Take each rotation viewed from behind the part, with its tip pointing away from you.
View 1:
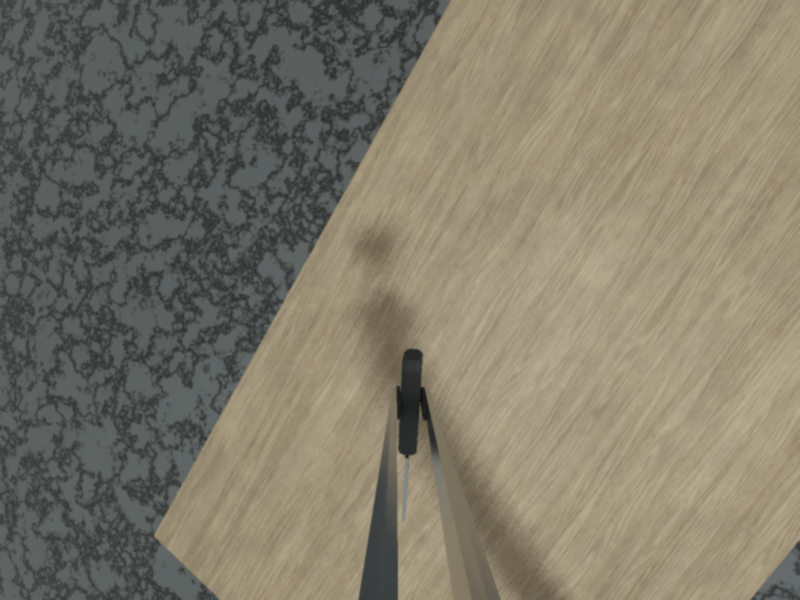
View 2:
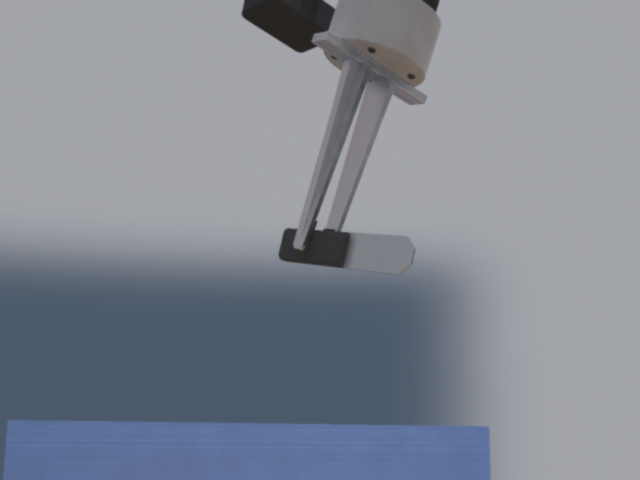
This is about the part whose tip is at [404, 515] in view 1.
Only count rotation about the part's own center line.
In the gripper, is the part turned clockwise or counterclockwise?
Clockwise
